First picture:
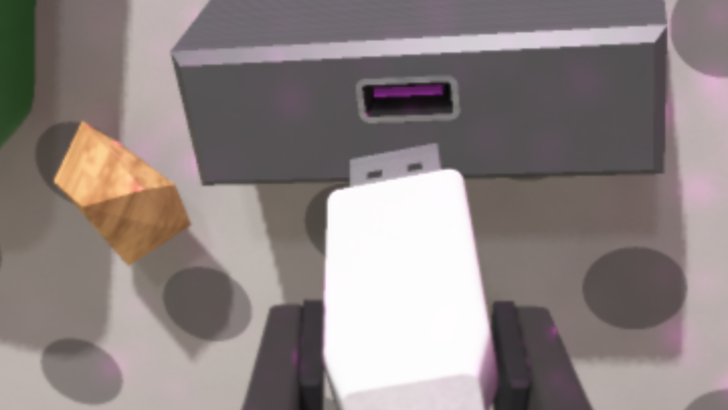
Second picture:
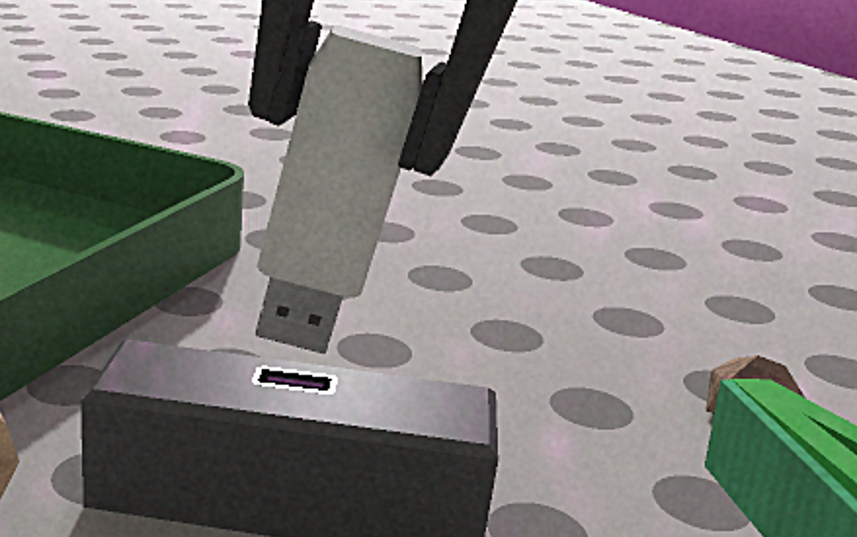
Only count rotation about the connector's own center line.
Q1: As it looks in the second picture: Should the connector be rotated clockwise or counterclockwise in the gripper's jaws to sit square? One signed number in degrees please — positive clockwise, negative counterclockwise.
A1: +12.7
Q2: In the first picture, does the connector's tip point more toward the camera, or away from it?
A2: Away
